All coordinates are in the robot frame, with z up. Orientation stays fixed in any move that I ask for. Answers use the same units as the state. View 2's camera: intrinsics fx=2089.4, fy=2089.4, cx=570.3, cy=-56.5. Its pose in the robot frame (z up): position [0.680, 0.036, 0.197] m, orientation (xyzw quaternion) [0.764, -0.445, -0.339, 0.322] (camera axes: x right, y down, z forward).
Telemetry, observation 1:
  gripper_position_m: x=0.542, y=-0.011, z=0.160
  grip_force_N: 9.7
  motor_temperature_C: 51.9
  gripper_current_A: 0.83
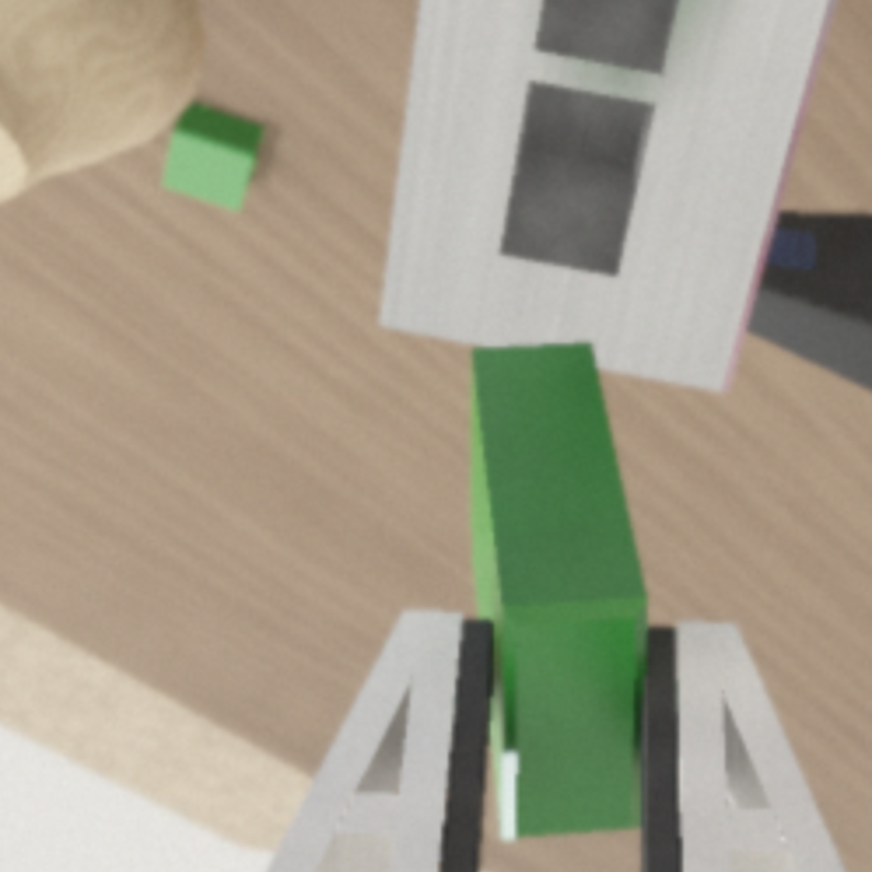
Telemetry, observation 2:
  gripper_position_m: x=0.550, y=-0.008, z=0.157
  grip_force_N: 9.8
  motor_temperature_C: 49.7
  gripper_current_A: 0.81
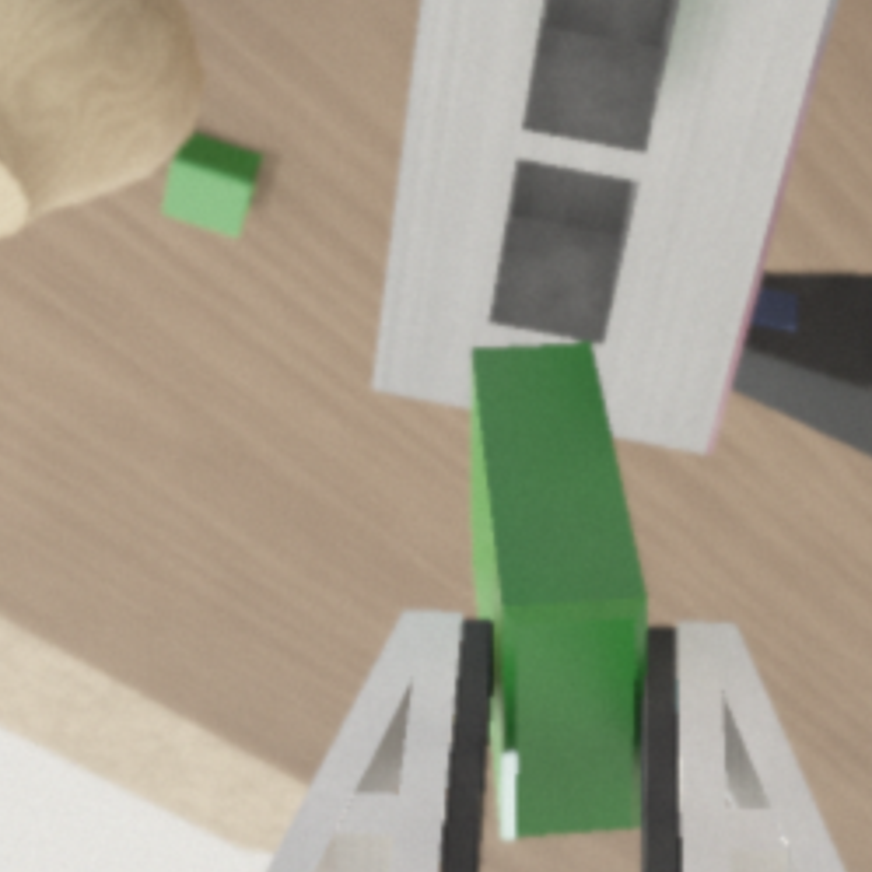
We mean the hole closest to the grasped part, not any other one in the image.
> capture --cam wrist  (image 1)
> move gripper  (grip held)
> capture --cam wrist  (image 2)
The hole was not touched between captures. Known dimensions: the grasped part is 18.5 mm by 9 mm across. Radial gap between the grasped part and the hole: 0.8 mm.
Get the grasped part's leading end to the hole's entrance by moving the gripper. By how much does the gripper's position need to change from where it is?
x=-0.013, y=-0.002, z=-0.022

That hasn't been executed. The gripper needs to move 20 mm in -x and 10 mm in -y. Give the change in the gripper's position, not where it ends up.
x=-0.020, y=-0.010, z=0.000
